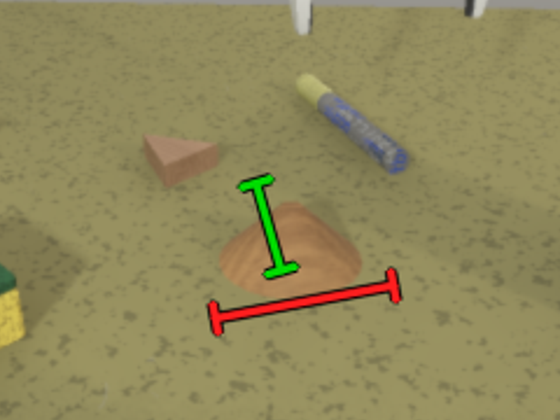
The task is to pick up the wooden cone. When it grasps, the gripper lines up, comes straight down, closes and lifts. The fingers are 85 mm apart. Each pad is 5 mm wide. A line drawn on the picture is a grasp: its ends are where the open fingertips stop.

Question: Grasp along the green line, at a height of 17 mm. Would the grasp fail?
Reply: Yes.
